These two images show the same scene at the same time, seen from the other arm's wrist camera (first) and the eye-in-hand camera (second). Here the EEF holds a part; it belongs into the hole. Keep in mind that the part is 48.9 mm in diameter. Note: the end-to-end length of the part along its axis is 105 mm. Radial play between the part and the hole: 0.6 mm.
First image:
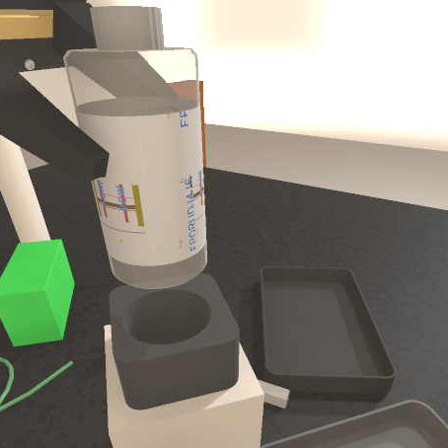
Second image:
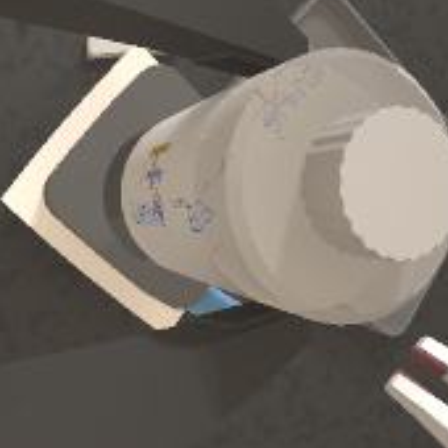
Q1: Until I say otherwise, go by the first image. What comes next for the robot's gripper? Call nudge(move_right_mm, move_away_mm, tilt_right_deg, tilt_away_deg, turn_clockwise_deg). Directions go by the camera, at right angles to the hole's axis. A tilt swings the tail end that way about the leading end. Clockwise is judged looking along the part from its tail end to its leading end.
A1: nudge(0.4, -0.4, 0, 0, 0)
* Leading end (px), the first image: (160, 264)
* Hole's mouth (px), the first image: (167, 314)
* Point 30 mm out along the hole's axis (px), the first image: (161, 269)
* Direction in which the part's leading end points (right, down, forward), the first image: [0.01, 0.81, 0.58]
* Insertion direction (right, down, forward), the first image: [0.01, 0.82, 0.58]
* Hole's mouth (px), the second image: (170, 195)
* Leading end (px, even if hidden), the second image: (195, 193)
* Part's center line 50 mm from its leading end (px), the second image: (260, 190)
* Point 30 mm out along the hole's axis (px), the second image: (194, 194)
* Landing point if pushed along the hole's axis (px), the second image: (168, 195)
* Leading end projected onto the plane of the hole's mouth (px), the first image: (166, 313)
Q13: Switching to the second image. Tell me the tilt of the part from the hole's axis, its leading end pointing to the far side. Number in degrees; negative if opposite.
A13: 0
